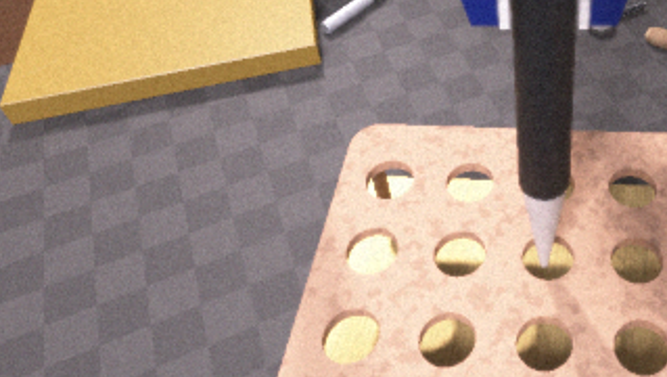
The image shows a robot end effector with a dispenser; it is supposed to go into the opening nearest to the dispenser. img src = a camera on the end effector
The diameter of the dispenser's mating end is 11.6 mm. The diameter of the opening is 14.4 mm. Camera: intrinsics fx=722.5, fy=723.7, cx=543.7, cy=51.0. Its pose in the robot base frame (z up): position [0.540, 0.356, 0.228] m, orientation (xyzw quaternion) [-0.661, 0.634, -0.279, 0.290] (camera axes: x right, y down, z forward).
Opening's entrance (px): (548, 256)
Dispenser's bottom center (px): (544, 263)
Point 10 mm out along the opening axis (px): (548, 236)
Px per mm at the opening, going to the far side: 3.2
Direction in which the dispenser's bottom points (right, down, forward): [0.00, 0.74, 0.67]
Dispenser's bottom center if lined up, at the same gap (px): (548, 256)
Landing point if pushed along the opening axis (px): (544, 263)

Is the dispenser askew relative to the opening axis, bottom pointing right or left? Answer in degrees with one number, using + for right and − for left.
0

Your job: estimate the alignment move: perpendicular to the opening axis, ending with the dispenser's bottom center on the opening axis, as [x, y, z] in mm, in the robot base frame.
[2.2, -1.0, 0.0]

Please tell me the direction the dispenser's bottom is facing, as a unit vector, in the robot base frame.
[-0.01, 0.00, -1.00]

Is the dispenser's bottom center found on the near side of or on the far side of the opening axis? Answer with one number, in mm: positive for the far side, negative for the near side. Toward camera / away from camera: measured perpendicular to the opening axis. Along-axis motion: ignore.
-2

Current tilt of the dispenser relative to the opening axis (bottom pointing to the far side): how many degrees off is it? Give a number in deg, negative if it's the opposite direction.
-1

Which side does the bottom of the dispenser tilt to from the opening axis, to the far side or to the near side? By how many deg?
Near side, 1°

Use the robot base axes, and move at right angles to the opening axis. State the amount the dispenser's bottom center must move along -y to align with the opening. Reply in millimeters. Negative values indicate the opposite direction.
1
